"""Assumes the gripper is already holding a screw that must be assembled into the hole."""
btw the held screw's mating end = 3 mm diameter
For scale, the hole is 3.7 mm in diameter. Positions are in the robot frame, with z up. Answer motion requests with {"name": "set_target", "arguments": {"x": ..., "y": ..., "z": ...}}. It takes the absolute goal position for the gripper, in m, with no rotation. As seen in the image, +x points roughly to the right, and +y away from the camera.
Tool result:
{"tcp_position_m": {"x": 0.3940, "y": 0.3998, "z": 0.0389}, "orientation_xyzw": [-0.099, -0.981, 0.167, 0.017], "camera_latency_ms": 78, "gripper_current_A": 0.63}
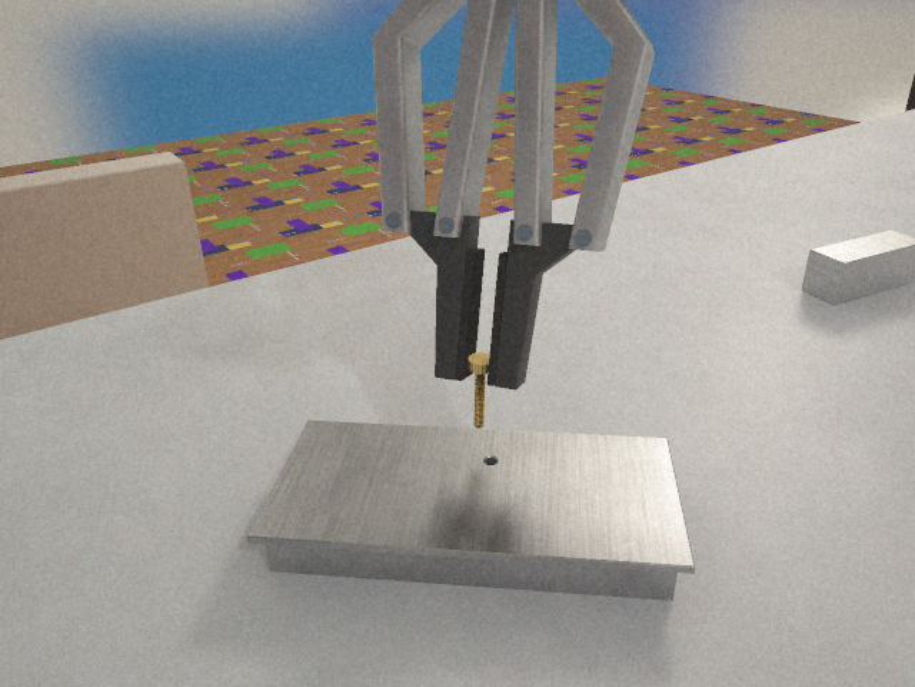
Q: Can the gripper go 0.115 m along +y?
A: {"name": "set_target", "arguments": {"x": 0.3940, "y": 0.5148, "z": 0.0389}}
